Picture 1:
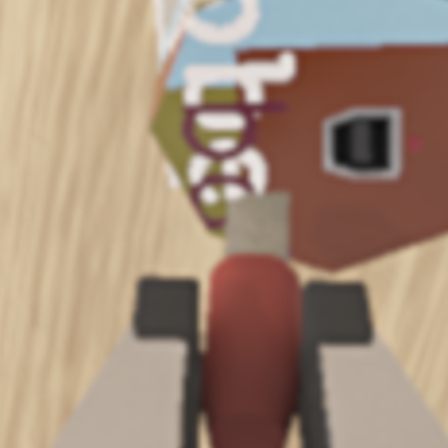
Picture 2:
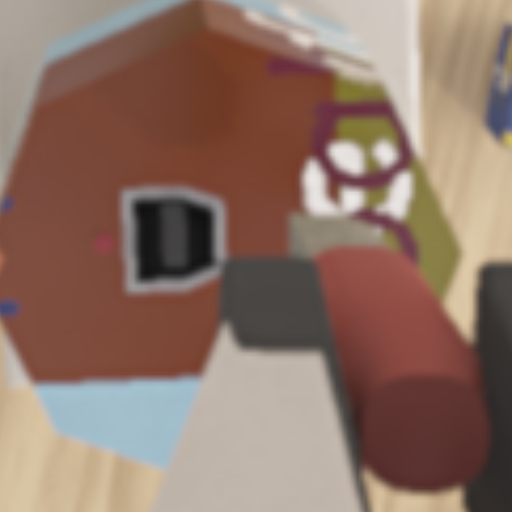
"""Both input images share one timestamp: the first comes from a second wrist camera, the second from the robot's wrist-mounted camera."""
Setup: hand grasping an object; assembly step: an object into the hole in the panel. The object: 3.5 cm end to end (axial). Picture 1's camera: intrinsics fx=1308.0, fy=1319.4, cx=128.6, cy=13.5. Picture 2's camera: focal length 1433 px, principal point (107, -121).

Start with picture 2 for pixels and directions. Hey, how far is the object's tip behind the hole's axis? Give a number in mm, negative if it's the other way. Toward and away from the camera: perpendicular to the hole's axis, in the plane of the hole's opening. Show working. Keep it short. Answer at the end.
Picture 2: leading end at (331, 258), hole at (174, 238)
Picture 1: leading end at (258, 216), hole at (361, 144)
Let g be the gap along the axis, d the offset away from picture 2's camera, and s the offset to the right in picture 2
s ≈ 13.6 mm
In picture 2 it looks 2.6 mm out along the axis: 0.39 g + 0.91 d - 0.11 s = 2.6
In picture 1 it looks 7.5 mm out along the axis: 0.52 g - 0.85 d + 0.05 s = 7.5
Solving: g = 12.0 mm, d = -0.7 mm
Final answer: -0.7

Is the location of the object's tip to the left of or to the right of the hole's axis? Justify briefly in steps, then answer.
Leading end at (331, 258), hole at (174, 238)
Gap along the axis ≈ 12.2 mm
Pushed straight in, it lands at (313, 205)
Its miss has a component of 142.9 px to the right
Scale that way ≈ 10.49 px/mm
Offset = 142.9 / 10.49 = 13.6 mm
Final answer: Right

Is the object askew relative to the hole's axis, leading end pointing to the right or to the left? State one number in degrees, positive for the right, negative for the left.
-3

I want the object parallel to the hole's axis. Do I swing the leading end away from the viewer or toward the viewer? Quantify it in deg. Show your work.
If it were straight, the object would be seen about 25° from end-on
It's seen about 20° from end-on
Its back end leans 25 - 20 = 5° toward the viewer, so its leading end points away from the viewer
Final answer: Toward, 5°
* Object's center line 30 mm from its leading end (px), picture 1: (248, 404)
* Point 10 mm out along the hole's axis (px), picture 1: (366, 186)
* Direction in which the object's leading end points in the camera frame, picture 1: [0.12, -0.52, 0.85]
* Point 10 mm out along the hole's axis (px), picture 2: (178, 283)
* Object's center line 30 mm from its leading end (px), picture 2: (407, 402)
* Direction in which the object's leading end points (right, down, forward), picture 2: [-0.01, -0.05, 1.00]
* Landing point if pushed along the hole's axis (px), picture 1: (259, 163)

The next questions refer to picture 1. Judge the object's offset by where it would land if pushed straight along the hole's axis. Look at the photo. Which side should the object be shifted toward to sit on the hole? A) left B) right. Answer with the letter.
B

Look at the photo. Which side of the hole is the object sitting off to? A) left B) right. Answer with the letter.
A
